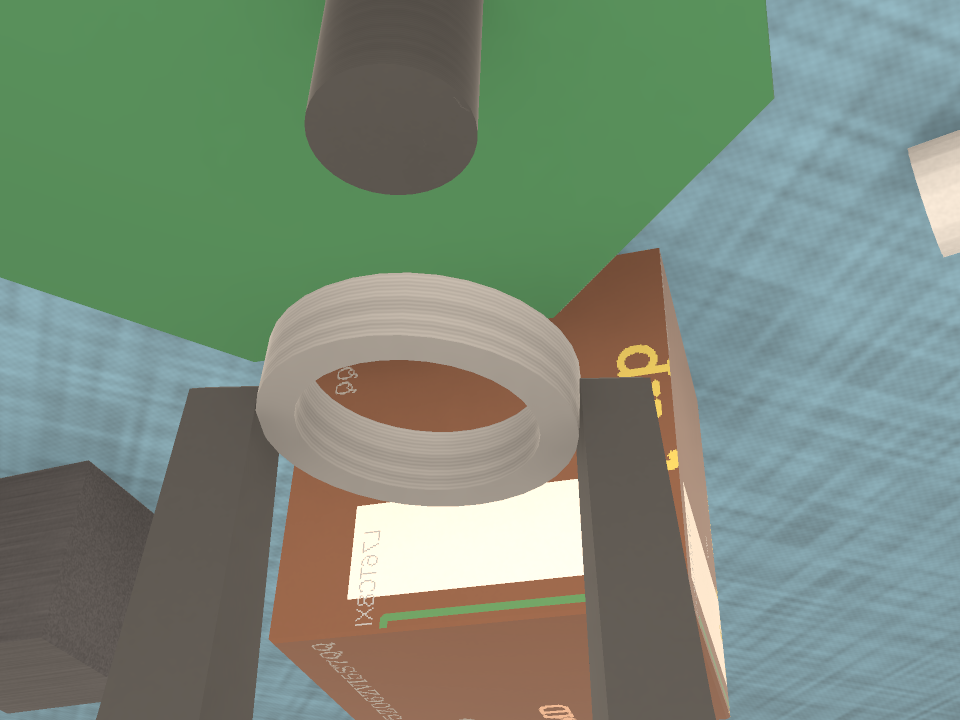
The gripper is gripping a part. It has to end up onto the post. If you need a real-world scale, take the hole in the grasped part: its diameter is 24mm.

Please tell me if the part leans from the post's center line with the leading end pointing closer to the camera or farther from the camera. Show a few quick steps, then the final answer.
If it were straight, the part would be seen about 54° from end-on
It's seen about 56° from end-on
Its rear end leans 56 - 54 = 2° farther from the camera, so its leading end points closer to the camera
So: closer

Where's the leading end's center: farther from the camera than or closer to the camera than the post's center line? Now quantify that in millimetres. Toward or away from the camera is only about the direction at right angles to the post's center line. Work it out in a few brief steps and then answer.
Leading end at (424, 369), post at (391, 133)
Gap along the axis ≈ 30.9 mm
Pushed straight on, it lands at (439, 157)
Its miss has a component of 19.2 px farther from the camera
Scale that way ≈ 6.42 px/mm
Offset = 19.2 / 6.42 = 3.0 mm
So: farther, 3.0 mm
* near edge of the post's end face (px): (395, 64)
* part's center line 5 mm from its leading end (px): (419, 411)
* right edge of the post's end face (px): (477, 142)
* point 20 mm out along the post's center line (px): (376, 263)
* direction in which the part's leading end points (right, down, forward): [0.07, -0.82, 0.57]
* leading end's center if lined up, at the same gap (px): (367, 346)
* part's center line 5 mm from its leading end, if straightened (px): (421, 410)
